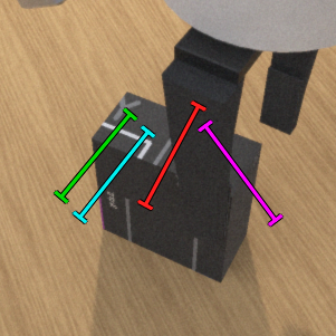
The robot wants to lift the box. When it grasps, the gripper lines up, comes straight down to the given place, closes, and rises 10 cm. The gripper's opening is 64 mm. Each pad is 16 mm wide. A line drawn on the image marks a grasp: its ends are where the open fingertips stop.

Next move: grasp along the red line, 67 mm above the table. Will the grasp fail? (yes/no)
no
